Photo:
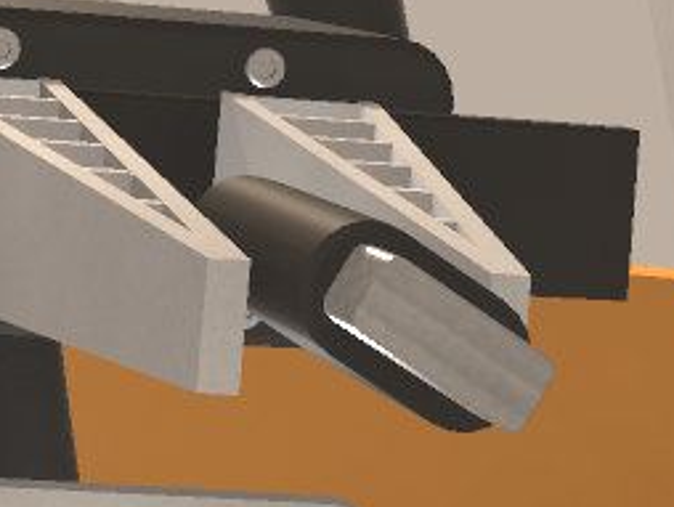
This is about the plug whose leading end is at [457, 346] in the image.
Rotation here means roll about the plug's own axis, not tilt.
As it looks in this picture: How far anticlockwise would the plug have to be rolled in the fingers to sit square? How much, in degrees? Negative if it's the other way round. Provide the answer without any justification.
29.0
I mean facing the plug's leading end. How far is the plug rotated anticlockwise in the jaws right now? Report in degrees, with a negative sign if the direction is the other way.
-29.0
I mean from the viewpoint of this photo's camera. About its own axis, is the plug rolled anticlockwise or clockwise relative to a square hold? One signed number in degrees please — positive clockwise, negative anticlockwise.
29.0
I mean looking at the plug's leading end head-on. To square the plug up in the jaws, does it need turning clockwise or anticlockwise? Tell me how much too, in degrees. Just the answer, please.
29.0° anticlockwise
